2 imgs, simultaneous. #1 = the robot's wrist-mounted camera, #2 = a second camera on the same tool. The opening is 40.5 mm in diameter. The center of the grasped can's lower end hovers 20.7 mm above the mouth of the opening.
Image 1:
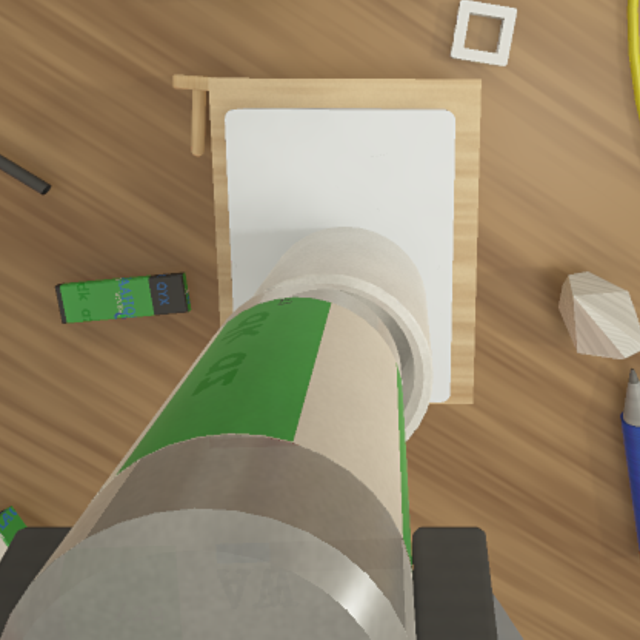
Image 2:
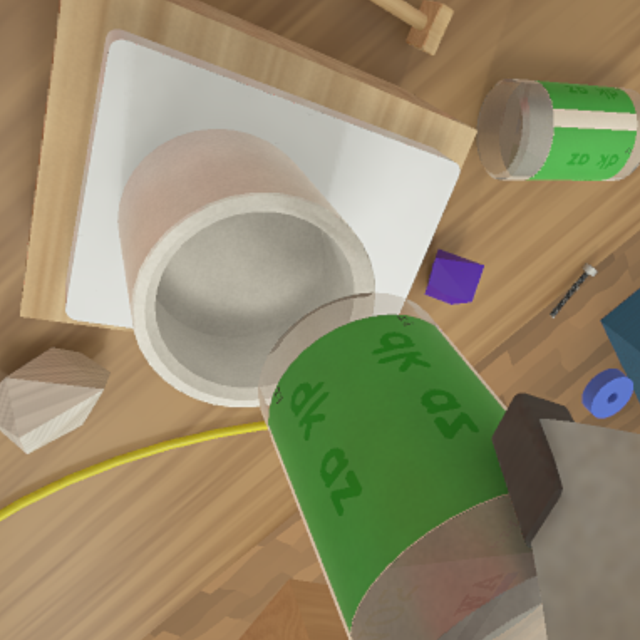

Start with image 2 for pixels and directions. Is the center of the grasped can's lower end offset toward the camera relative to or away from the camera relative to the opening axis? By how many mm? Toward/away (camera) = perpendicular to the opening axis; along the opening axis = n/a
away, 7.4 mm
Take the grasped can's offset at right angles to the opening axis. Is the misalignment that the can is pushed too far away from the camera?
Yes
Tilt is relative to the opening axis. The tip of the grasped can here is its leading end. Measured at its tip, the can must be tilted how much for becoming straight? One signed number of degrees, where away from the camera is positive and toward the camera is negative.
+2°
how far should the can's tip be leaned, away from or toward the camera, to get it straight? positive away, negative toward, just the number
+2°
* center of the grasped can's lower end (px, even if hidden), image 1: (306, 372)
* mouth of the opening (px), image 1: (326, 376)
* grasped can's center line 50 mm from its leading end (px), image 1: (236, 604)
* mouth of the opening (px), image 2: (263, 311)
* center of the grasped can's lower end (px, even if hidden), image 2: (351, 371)
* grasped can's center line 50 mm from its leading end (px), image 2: (481, 591)
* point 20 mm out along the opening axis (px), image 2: (289, 365)
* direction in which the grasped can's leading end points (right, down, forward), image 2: [-0.42, -0.59, 0.69]
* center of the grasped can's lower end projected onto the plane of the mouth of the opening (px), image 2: (318, 317)
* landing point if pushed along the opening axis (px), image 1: (322, 327)
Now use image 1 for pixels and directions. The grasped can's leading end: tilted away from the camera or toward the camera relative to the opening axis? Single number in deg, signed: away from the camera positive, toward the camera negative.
2
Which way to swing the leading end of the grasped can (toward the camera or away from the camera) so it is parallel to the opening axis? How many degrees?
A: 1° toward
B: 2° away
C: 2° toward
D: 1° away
C
